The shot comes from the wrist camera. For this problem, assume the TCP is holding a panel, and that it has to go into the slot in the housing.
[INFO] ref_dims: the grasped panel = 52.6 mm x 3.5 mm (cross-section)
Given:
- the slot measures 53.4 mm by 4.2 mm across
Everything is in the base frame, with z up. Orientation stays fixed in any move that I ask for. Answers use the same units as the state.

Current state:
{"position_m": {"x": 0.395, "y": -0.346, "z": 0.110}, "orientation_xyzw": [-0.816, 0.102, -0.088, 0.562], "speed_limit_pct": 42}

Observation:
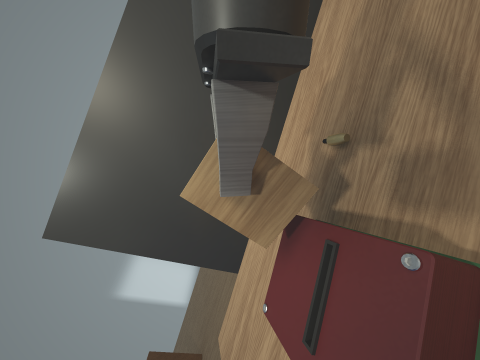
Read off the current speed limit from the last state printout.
42%
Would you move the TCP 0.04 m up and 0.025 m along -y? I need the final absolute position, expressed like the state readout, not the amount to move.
{"x": 0.395, "y": -0.371, "z": 0.150}
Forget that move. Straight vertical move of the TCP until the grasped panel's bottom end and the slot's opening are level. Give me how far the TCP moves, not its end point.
{"x": 0.000, "y": 0.000, "z": -0.016}
